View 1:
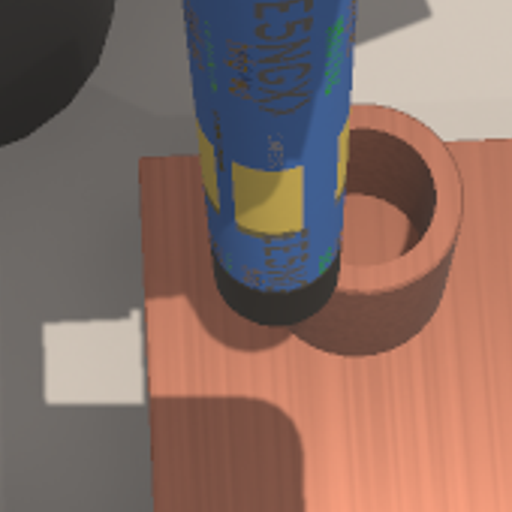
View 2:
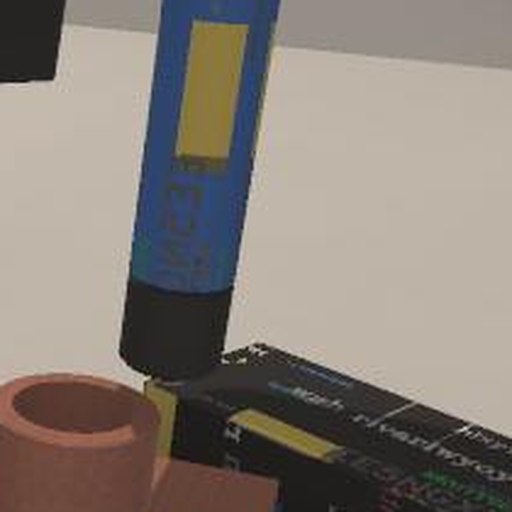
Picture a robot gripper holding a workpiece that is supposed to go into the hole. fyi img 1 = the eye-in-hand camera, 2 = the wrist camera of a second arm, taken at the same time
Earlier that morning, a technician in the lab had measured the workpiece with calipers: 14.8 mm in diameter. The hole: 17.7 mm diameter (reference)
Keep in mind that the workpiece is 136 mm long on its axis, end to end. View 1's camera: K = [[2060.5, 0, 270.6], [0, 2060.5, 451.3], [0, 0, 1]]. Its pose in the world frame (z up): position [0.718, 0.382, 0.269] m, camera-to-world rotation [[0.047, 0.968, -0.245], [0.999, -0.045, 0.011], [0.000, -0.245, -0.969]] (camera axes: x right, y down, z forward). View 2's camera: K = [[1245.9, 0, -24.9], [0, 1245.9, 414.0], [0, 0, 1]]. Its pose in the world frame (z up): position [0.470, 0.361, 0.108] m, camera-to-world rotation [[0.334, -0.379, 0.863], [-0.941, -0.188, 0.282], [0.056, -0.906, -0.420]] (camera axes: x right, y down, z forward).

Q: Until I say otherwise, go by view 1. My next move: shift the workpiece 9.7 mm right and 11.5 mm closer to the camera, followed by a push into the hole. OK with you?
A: No. That move goes the wrong way. Shift the workpiece 9.7 mm right and 11.5 mm farther from the camera. Then guide it straight in.

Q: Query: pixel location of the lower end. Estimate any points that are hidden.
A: x=276, y=268

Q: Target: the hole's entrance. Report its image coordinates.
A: x=363, y=196

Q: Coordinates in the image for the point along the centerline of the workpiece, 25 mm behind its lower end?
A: x=274, y=189

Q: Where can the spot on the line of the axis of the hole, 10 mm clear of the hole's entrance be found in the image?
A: x=366, y=165

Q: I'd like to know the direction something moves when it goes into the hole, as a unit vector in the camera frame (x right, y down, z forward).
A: [0.00, 0.25, 0.97]

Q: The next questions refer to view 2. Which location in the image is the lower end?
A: x=168, y=363

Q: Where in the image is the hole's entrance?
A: x=74, y=406

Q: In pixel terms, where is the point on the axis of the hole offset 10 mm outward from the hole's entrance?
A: x=80, y=340

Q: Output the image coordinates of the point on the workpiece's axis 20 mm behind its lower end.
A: x=188, y=230

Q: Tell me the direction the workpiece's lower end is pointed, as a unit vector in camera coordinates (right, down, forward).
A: [-0.07, 0.90, 0.42]

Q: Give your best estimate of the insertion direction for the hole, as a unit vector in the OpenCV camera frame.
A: [-0.06, 0.91, 0.42]

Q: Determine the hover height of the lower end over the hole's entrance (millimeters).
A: 4.8

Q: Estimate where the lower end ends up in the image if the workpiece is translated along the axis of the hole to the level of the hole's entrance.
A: x=165, y=393

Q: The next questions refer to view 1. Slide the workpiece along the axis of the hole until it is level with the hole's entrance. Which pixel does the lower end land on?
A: x=276, y=282
